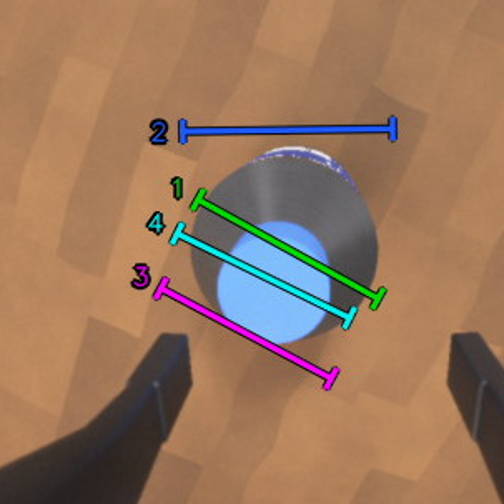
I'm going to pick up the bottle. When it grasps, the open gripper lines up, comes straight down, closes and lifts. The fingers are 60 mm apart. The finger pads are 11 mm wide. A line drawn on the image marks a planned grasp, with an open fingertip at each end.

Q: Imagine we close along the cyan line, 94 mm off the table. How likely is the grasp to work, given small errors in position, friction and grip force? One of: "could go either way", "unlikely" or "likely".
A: likely
